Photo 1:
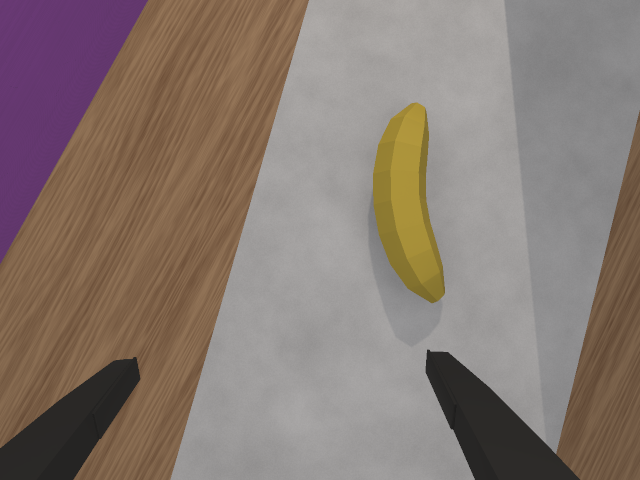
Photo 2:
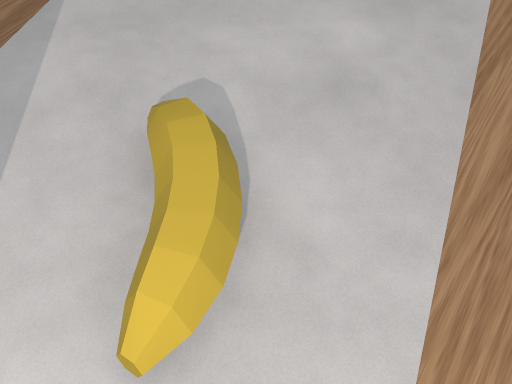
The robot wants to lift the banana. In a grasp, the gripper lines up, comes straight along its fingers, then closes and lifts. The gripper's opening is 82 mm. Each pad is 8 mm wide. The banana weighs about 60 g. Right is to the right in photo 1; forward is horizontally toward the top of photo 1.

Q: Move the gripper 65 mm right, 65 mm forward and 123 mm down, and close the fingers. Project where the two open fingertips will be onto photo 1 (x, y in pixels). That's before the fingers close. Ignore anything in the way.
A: [340, 202] and [473, 199]

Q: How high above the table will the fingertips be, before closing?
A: 11 mm

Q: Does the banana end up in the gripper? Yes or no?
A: Yes

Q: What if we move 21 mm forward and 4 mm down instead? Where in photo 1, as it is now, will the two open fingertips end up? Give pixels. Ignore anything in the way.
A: [146, 292] and [421, 286]

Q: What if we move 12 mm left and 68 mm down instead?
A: [180, 325] and [358, 321]

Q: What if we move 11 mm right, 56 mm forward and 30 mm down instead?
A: [208, 189] and [428, 185]

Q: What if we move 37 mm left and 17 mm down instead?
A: [49, 353] and [300, 347]
